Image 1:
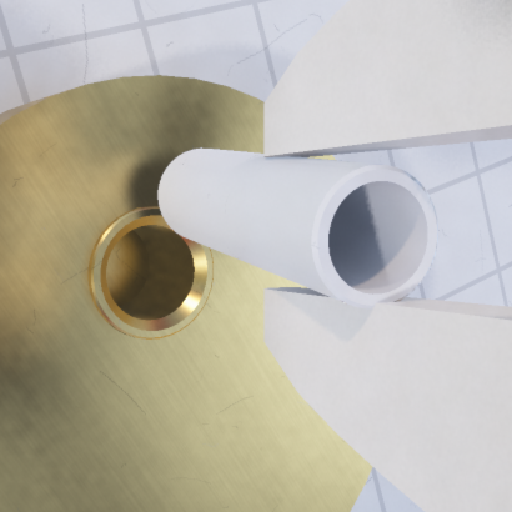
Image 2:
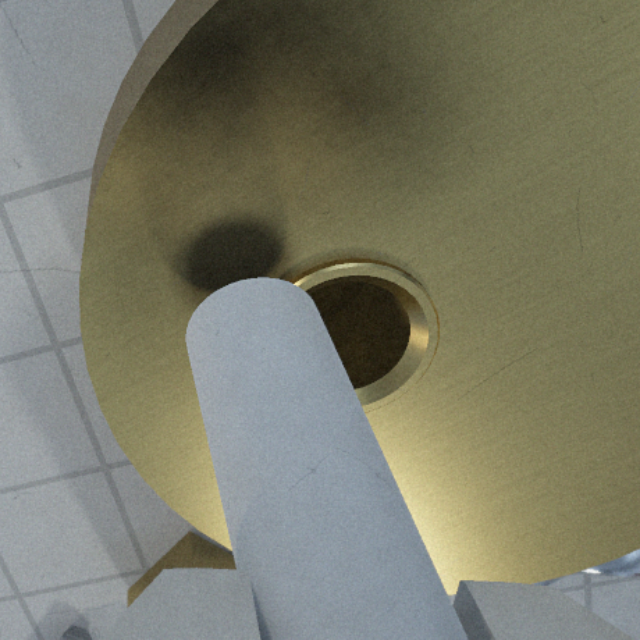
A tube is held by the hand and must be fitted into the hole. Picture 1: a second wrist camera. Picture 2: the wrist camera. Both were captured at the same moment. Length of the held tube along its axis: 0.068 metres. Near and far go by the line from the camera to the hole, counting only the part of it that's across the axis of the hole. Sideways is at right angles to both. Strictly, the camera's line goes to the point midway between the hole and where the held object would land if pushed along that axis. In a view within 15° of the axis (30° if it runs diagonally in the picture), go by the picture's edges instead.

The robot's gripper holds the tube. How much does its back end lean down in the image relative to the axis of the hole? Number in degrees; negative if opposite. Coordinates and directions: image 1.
5.6
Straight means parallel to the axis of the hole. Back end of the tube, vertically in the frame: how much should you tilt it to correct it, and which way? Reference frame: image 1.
5.6°, up
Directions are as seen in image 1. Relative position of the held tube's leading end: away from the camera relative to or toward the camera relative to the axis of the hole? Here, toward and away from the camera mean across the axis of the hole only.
away
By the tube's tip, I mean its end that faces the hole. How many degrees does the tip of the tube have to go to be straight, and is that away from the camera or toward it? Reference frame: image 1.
8.6°, toward the camera
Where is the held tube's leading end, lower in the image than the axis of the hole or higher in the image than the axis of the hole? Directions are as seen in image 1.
higher
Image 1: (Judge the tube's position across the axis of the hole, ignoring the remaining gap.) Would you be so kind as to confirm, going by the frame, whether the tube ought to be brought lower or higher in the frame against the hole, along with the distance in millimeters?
Lower, 15.9 mm
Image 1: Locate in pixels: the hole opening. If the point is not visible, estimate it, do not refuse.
[155, 273]
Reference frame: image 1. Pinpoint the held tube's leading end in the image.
[203, 194]
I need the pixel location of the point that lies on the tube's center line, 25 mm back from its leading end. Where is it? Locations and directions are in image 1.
[250, 206]
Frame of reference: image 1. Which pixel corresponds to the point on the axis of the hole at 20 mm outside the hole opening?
[203, 281]
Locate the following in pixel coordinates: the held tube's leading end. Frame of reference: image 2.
[252, 332]
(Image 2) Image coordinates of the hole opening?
[347, 345]
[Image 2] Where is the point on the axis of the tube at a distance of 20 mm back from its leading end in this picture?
[289, 442]
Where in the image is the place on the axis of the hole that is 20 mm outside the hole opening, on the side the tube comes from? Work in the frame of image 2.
[387, 429]
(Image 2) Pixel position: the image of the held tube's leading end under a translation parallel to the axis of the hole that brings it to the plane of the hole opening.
[244, 305]
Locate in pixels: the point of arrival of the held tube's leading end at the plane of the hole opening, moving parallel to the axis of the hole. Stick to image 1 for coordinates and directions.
[185, 194]
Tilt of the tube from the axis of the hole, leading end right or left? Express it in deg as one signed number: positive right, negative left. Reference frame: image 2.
-0.8
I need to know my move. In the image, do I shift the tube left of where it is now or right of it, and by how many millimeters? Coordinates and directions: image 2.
Right of it, 11.5 mm
